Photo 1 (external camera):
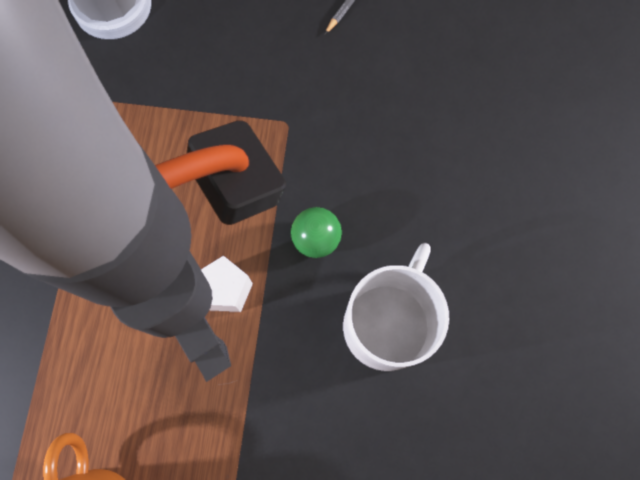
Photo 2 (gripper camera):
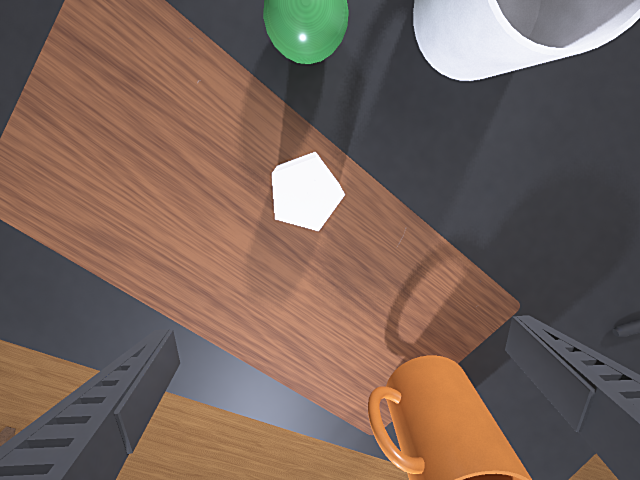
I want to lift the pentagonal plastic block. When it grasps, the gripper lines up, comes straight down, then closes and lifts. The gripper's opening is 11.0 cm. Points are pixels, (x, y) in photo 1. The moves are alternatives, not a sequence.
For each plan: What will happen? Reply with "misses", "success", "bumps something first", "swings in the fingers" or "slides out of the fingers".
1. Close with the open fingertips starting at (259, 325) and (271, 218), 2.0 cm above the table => misses
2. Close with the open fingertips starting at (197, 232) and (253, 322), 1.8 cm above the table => success
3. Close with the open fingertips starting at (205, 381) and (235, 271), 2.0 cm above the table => bumps something first
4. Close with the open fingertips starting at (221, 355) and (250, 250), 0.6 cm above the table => success
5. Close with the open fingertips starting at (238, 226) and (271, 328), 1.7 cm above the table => slides out of the fingers
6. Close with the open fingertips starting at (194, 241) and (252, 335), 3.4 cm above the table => success
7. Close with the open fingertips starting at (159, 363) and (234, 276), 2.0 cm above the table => bumps something first
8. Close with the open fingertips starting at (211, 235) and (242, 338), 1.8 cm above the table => success
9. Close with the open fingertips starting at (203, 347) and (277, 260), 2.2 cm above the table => slides out of the fingers
